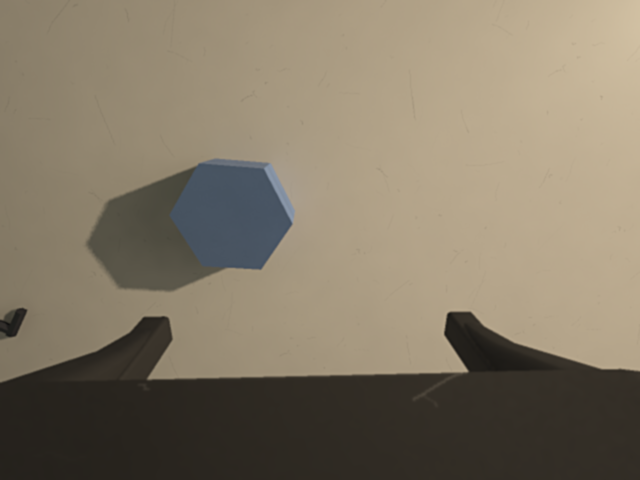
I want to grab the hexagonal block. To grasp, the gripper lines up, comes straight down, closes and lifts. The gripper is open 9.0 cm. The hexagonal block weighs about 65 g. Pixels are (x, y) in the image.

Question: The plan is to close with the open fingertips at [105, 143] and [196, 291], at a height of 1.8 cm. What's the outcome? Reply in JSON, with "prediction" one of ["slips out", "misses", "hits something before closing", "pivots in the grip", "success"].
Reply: {"prediction": "misses"}
